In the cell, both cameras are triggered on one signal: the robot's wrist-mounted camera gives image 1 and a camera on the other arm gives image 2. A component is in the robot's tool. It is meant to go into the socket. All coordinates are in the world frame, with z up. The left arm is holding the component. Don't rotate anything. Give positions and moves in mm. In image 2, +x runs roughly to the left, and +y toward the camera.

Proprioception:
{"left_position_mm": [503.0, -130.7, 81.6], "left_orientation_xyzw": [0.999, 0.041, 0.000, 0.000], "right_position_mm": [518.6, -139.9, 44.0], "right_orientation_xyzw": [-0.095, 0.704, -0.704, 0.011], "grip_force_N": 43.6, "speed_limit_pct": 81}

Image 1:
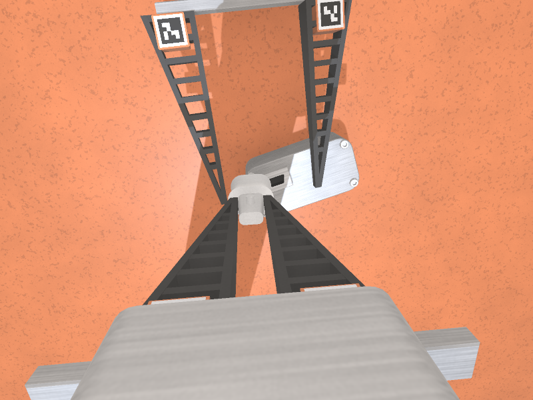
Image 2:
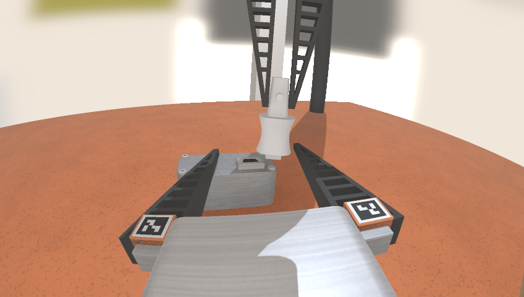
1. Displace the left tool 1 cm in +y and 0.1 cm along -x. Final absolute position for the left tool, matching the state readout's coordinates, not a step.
[502.0, -120.7, 81.6]
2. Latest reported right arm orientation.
[-0.095, 0.704, -0.704, 0.011]
